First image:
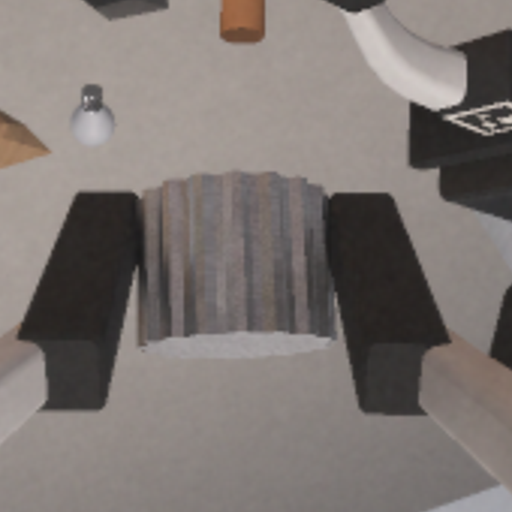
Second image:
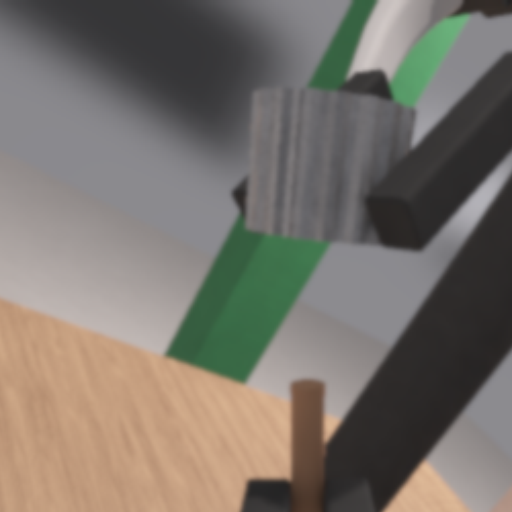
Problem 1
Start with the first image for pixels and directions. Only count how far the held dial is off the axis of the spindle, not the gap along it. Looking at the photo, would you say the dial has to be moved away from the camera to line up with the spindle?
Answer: Yes

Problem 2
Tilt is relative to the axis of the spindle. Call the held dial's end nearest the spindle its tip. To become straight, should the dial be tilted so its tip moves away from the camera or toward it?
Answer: It should be tilted so its tip moves toward the camera.

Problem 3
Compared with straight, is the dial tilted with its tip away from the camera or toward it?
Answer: It's tilted with its tip away from the camera.

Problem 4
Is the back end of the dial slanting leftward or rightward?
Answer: It slants rightward.

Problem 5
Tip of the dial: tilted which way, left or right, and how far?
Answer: 3.0° to the left

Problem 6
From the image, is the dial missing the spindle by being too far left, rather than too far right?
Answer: Yes

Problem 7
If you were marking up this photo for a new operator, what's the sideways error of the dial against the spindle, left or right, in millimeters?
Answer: Left, 1.0 mm

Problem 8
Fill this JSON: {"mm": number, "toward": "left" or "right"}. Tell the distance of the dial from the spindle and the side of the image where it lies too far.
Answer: {"mm": 1.0, "toward": "left"}
